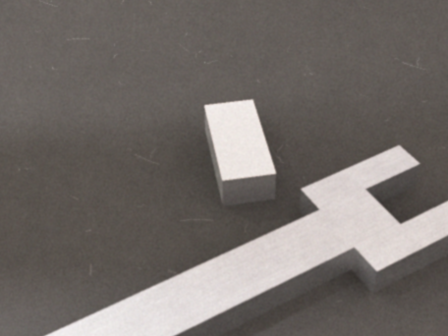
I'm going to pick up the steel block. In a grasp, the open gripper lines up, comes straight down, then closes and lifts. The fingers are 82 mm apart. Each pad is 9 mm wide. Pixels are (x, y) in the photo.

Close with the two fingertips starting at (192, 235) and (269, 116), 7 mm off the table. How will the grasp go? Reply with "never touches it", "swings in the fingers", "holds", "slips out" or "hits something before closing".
holds
